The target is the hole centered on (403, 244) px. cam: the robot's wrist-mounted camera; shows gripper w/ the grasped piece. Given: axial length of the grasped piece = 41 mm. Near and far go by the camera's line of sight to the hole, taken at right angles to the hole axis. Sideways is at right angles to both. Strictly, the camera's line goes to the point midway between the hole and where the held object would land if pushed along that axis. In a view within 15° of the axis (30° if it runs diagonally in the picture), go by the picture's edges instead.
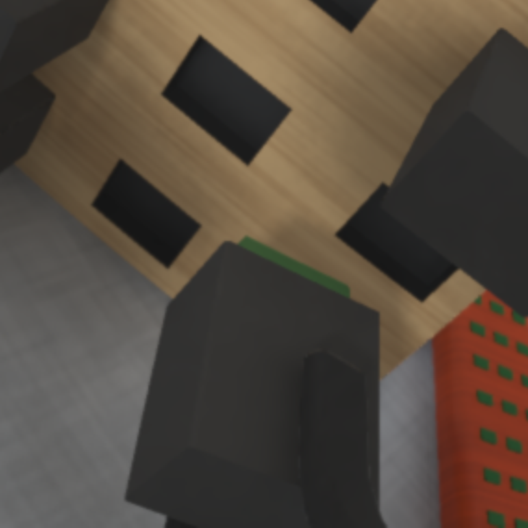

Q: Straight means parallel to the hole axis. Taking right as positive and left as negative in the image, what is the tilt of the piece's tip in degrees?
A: -19°
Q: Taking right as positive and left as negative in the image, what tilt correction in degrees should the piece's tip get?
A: 19°
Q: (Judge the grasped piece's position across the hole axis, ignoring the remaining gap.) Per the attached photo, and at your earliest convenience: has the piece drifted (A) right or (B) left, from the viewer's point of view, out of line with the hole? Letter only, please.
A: B
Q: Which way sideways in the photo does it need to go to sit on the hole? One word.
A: right
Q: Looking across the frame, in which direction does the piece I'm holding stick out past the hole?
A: To the left.
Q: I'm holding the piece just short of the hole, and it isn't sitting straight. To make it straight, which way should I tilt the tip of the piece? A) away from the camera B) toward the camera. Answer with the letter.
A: A
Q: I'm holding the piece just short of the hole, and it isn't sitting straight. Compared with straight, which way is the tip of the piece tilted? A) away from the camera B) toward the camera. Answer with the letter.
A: B
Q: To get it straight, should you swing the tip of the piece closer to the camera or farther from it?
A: farther
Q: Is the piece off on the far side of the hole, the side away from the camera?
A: No
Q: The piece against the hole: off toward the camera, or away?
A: toward the camera
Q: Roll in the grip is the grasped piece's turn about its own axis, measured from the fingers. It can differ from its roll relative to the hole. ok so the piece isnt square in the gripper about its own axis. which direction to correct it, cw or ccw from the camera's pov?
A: cw
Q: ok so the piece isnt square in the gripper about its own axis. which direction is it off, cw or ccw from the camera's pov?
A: ccw
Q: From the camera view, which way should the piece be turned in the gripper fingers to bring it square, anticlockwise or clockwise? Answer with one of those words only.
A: clockwise
